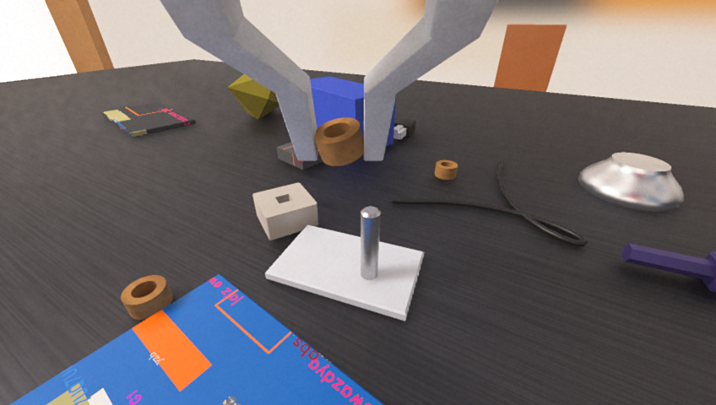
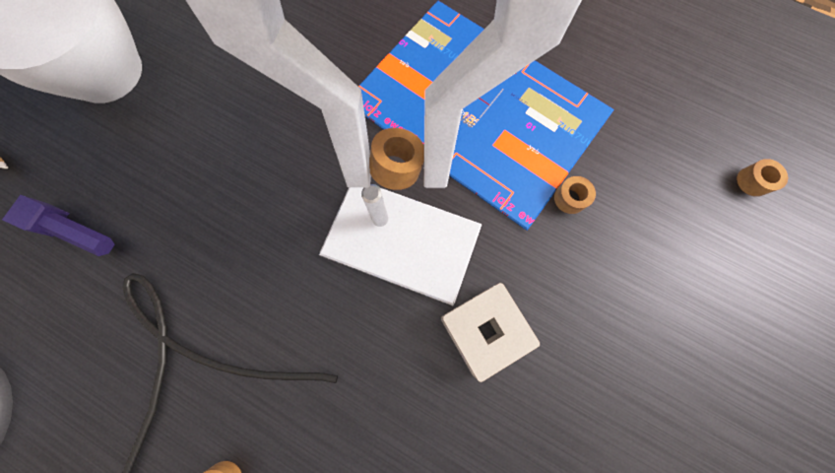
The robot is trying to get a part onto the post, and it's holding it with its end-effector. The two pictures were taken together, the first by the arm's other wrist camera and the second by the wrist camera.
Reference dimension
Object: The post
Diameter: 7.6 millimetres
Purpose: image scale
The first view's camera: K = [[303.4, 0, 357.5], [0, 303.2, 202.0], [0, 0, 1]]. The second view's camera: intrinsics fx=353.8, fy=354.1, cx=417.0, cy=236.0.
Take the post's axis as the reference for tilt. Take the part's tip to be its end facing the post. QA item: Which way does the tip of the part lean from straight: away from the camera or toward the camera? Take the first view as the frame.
The tip leans 11° away from the camera.
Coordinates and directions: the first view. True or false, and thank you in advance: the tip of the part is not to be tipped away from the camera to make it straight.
True
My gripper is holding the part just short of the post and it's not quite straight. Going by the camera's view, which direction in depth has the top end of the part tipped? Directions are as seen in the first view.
Toward the camera
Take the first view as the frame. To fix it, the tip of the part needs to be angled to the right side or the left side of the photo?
It needs to be angled to the left side.
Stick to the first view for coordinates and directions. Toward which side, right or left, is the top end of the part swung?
left
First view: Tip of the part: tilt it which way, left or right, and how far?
13° to the left
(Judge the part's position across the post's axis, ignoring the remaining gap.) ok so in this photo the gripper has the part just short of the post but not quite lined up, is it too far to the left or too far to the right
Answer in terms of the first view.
too far to the left
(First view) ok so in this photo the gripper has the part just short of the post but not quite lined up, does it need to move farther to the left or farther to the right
farther to the right
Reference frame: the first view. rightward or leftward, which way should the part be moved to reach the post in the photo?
rightward
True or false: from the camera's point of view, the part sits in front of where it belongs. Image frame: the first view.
False
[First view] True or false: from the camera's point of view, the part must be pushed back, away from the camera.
False
